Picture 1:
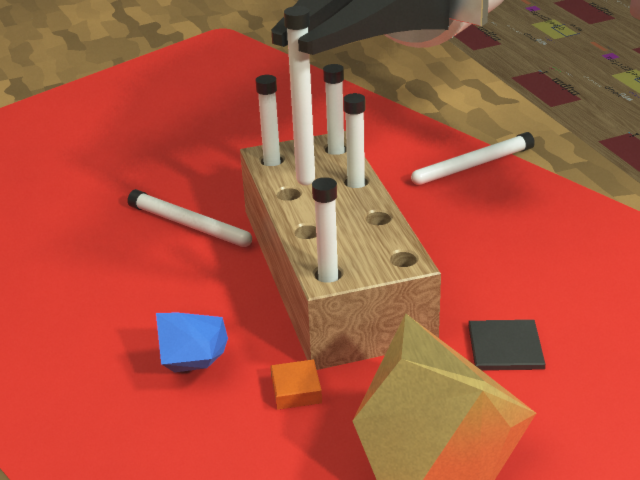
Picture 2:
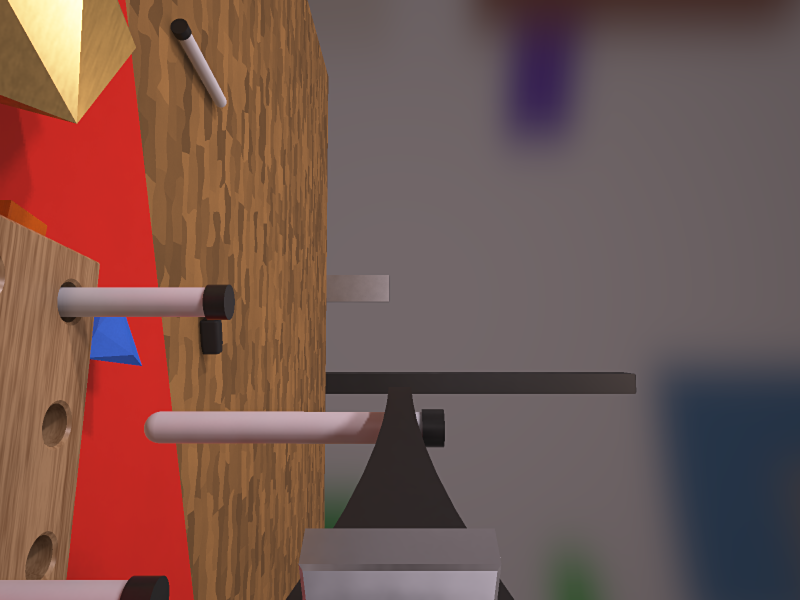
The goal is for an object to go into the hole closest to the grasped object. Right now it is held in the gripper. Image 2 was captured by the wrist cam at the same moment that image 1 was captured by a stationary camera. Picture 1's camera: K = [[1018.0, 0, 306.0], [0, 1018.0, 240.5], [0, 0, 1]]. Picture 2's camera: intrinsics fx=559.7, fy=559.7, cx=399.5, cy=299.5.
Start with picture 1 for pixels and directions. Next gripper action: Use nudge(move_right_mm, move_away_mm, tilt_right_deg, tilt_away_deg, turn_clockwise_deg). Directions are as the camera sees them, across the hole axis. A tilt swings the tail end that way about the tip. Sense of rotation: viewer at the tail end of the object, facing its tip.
nudge(-0.7, -0.8, 0, 0, 0)
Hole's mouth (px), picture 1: [307, 230]
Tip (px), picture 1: [306, 184]
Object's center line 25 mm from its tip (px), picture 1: [303, 135]
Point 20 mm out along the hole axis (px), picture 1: [305, 194]
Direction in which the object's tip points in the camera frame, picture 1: [0.05, 0.82, 0.57]
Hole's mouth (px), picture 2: [57, 425]
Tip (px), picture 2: [145, 427]
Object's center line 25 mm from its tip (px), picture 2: [236, 427]
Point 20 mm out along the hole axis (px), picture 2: [129, 425]
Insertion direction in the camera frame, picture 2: [-1.00, 0.00, 0.00]
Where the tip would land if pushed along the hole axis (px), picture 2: [55, 427]
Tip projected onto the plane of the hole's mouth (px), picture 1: [308, 229]
